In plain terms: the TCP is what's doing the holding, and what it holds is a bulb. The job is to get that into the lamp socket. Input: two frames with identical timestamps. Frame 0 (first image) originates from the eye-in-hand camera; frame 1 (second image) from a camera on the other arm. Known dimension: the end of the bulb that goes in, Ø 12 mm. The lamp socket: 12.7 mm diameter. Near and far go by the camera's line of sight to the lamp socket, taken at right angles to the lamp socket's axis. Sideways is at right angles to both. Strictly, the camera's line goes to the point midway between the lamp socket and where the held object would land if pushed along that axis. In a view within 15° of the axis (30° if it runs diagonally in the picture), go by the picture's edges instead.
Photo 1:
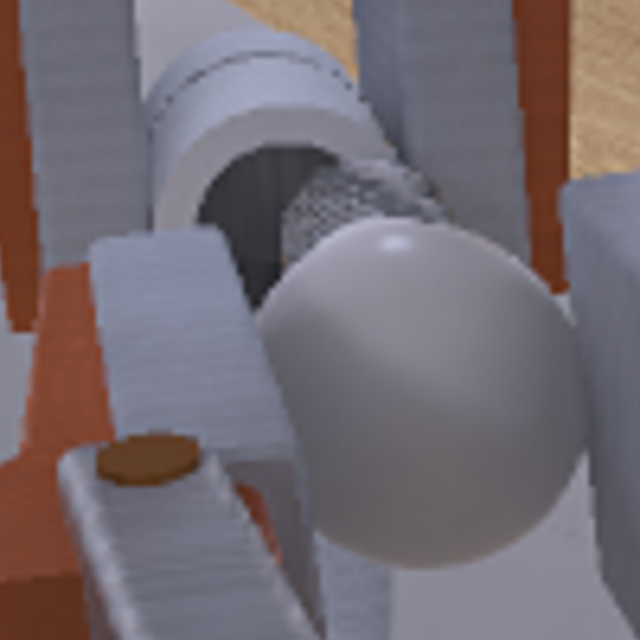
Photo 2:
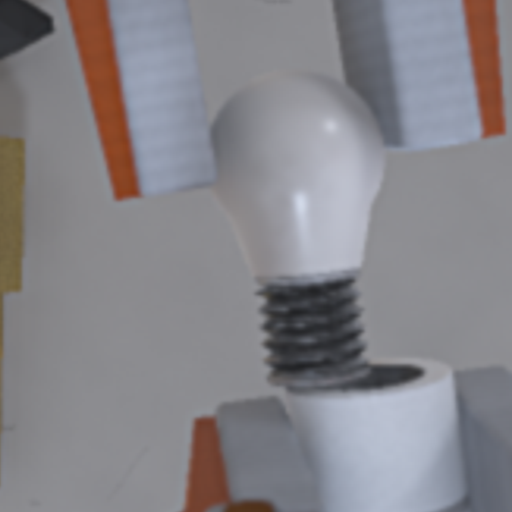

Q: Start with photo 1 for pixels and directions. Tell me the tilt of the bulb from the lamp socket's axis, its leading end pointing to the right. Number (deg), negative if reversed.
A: 3
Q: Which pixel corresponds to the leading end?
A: (365, 234)
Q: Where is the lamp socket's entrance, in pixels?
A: (287, 231)
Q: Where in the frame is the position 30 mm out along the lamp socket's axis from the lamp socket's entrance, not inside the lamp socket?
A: (349, 399)
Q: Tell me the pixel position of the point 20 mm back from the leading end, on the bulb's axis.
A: (402, 358)
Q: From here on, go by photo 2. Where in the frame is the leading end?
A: (318, 378)
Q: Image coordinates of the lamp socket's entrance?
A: (366, 377)
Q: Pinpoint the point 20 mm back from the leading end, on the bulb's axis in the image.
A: (298, 200)
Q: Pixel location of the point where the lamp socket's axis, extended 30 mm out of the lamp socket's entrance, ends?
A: (327, 109)
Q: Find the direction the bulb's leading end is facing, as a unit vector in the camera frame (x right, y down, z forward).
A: [0.11, 0.99, -0.02]
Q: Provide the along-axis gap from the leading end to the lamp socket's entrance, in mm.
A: 0.5
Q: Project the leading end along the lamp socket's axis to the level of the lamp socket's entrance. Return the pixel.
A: (318, 382)
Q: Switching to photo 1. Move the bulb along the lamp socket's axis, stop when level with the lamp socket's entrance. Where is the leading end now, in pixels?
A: (364, 232)
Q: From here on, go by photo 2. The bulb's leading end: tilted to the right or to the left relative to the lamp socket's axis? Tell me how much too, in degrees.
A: 2° left
